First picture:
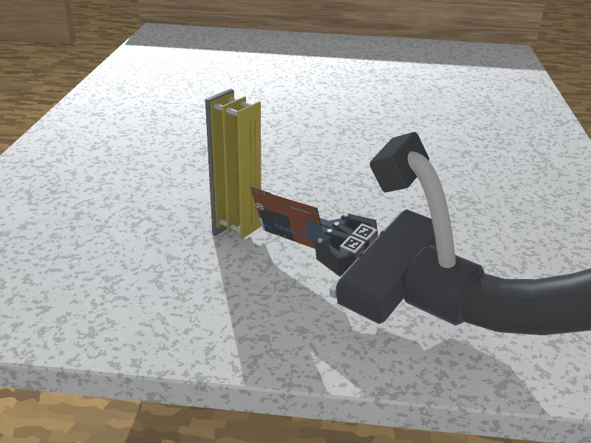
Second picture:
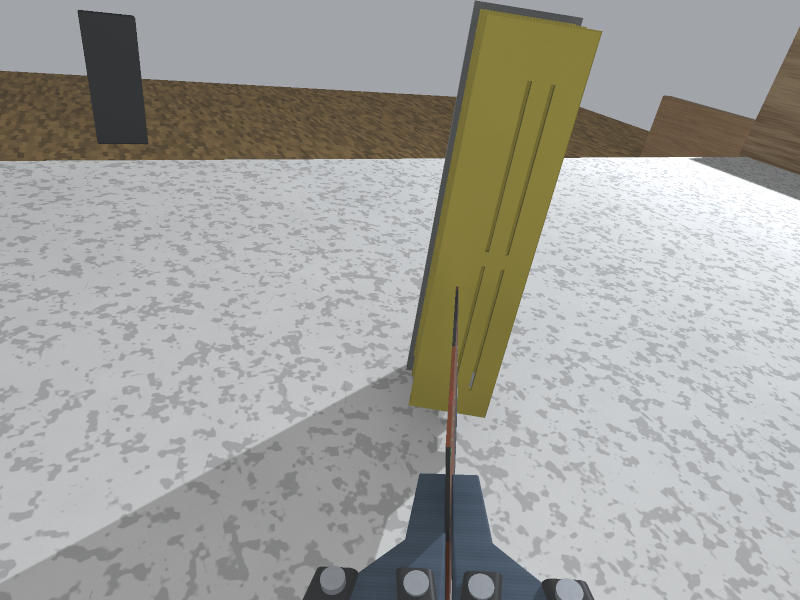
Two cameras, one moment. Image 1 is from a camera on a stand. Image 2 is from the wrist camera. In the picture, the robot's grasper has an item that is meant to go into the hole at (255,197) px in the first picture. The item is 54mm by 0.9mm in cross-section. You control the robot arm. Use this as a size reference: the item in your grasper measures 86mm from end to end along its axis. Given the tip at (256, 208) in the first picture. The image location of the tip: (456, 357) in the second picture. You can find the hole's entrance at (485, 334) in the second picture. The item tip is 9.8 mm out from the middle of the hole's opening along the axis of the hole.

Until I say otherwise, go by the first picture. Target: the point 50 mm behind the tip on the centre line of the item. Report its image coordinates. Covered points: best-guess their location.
(293, 221)

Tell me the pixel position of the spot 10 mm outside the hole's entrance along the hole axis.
(263, 200)

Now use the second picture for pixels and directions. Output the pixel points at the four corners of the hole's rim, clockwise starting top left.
(500, 271), (503, 272), (471, 388), (468, 388)

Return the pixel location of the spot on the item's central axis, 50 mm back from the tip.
(452, 445)

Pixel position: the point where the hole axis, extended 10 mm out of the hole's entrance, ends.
(486, 350)

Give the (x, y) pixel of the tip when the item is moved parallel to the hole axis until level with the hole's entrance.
(456, 341)

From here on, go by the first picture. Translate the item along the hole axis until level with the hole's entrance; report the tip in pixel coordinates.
(249, 205)

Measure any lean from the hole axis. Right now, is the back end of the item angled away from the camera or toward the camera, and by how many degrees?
Toward the camera, 8 degrees

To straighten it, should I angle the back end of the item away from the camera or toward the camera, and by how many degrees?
Away from the camera, 8 degrees

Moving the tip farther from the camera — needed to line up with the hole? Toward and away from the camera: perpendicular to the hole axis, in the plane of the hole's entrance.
Yes

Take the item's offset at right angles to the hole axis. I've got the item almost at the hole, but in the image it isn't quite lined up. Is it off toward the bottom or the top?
bottom

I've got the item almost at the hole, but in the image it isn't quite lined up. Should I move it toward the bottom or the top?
top

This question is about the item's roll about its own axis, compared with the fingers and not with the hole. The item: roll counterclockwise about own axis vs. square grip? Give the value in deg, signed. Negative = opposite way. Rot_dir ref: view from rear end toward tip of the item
0

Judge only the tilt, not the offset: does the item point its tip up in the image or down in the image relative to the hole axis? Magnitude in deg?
Down, 4 deg

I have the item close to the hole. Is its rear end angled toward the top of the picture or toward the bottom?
Top

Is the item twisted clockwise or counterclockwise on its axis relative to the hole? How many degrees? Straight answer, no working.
Counterclockwise, 11 deg

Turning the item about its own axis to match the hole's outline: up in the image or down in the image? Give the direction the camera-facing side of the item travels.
Up
